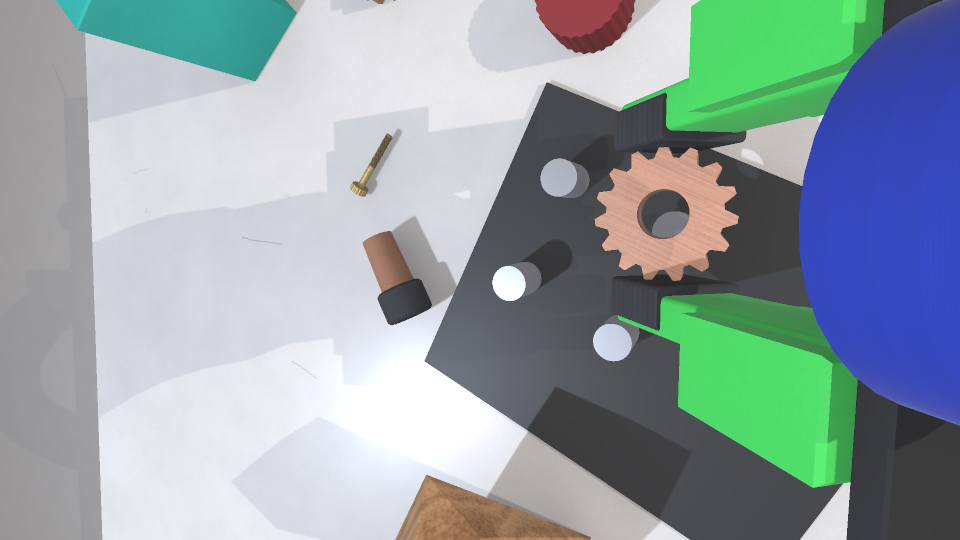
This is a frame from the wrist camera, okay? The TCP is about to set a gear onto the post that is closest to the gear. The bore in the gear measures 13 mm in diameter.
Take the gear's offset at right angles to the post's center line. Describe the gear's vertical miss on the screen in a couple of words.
Too far up

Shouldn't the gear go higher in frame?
No

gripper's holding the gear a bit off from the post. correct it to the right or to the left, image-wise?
to the right

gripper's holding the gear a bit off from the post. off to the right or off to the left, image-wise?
to the left

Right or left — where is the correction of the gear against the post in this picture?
Right
